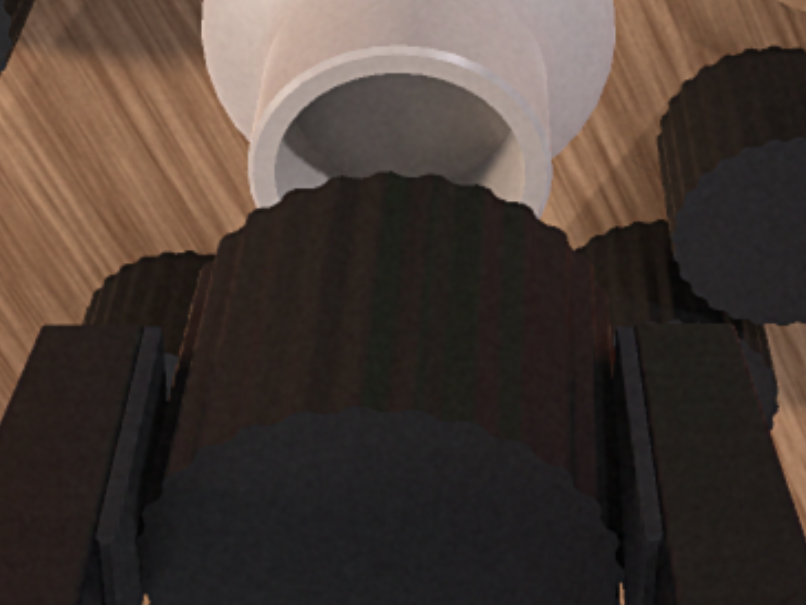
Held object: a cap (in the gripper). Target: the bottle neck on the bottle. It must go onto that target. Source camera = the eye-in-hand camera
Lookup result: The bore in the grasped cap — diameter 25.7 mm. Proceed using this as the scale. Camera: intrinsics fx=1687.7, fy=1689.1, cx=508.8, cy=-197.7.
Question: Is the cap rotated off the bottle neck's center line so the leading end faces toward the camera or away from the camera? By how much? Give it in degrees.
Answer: 3.4 degrees toward
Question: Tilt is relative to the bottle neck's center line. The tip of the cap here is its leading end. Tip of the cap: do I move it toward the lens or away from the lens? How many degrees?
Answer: Away from the lens, 3.4°
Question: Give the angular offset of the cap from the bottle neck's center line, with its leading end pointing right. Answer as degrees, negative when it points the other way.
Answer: 1.7
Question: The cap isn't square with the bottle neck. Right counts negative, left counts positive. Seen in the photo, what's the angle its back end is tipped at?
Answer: 1.7°
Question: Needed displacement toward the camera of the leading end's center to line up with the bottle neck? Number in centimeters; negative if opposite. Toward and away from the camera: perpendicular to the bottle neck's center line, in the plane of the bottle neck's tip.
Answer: 0.07
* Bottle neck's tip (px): (400,176)
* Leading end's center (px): (402,332)
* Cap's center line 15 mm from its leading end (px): (385,507)
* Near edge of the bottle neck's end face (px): (407,54)
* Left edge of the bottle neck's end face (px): (253,169)
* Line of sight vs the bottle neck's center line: 38.5 degrees
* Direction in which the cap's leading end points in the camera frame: [0.02, -0.49, 0.87]
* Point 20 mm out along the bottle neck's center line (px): (388,355)
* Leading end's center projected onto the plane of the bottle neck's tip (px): (410,184)
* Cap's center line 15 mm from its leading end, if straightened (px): (392,498)
